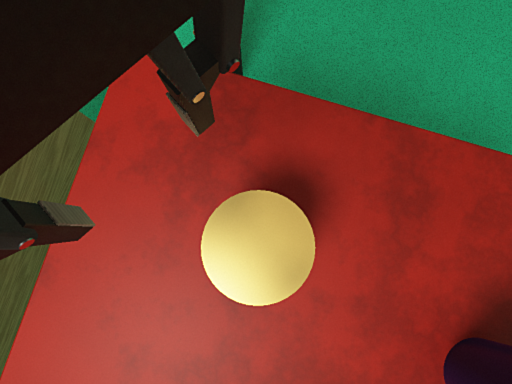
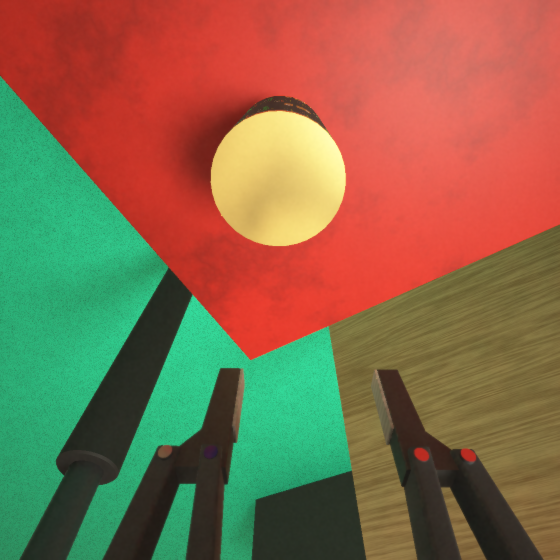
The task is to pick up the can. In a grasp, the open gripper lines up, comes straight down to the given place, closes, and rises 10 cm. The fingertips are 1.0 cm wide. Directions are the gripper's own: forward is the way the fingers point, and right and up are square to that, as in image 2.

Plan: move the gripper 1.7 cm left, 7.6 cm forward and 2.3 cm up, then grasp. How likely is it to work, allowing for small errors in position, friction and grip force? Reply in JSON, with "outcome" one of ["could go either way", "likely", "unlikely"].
{"outcome": "unlikely"}

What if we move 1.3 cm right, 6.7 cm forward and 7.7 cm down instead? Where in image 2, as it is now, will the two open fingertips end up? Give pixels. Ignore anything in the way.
(278, 381) and (356, 382)

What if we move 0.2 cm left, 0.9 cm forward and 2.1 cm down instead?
(244, 392) and (359, 393)

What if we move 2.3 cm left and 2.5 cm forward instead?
(203, 338) and (315, 339)

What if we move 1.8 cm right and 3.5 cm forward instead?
(285, 326) and (392, 326)
